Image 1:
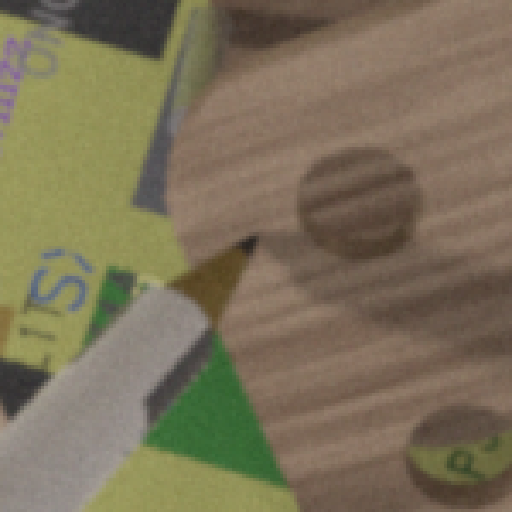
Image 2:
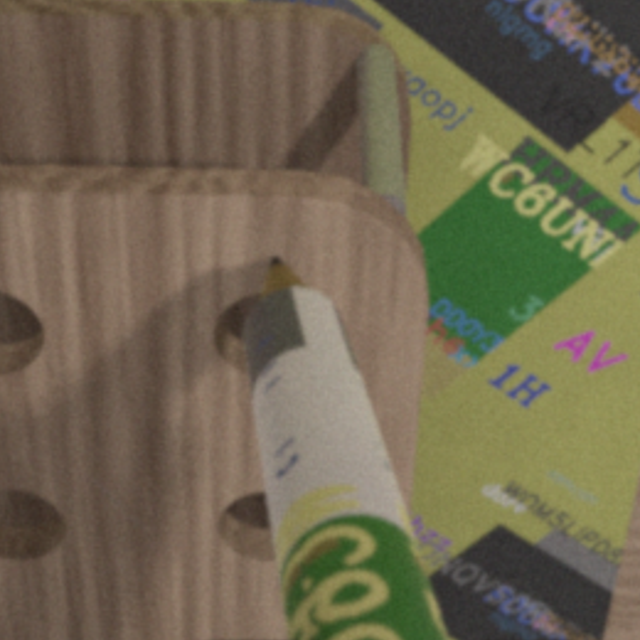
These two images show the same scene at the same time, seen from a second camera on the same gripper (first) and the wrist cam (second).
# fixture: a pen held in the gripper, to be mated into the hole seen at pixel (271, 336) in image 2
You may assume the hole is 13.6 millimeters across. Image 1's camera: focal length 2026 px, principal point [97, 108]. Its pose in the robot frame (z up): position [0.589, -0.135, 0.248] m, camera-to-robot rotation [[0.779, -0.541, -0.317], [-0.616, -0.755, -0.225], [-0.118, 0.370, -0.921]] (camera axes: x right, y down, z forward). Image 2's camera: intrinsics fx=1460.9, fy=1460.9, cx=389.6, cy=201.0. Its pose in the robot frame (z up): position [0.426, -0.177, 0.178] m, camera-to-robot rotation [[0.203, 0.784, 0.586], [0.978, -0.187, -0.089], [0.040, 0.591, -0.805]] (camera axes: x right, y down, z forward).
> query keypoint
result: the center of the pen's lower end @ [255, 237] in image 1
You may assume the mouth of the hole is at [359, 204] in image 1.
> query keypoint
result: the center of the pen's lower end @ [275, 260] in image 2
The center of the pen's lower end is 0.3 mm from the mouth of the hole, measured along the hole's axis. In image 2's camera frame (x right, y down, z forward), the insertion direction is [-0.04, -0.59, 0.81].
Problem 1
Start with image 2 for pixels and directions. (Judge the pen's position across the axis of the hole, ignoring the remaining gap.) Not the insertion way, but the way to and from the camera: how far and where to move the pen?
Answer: 11.8 mm farther from the camera
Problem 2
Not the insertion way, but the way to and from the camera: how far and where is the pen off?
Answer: 11.8 mm too close to the camera
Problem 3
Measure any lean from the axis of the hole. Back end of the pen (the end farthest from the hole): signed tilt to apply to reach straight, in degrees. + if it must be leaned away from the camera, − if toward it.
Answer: 20°
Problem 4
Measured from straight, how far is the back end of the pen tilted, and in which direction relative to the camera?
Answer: 20°, toward the camera
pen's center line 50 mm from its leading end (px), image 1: [36, 476]
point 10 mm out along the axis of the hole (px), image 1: [359, 244]
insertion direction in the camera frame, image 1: [0.12, -0.37, 0.92]
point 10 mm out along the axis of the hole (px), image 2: [269, 395]
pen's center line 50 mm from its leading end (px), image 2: [324, 462]
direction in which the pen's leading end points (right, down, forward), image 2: [-0.15, -0.29, 0.95]
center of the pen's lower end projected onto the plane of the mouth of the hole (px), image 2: [276, 258]
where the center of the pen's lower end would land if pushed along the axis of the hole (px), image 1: [255, 235]
